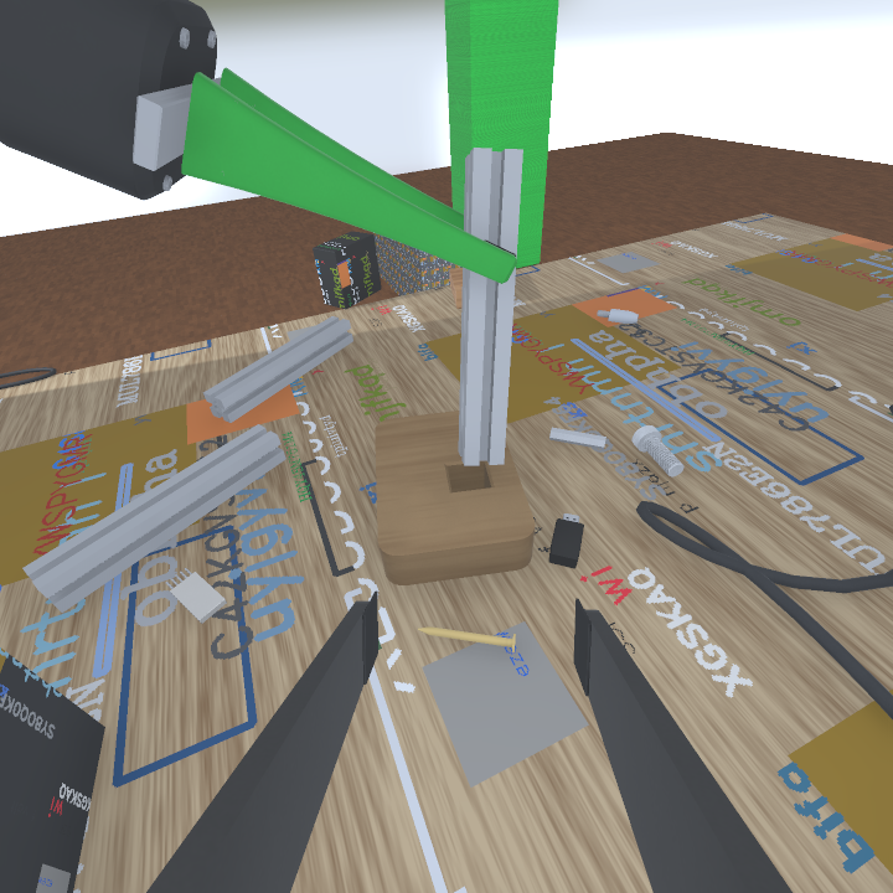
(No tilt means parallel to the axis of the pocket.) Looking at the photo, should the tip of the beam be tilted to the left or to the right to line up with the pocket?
To the right.

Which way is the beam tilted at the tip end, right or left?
Left

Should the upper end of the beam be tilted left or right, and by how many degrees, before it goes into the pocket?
Left, 3 degrees

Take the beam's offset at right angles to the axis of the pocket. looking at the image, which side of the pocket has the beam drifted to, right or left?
right

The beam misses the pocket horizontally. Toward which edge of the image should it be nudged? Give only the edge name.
left

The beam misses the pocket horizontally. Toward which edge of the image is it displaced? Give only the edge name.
right

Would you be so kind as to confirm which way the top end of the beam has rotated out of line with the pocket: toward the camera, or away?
Away

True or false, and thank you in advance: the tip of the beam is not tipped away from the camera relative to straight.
True
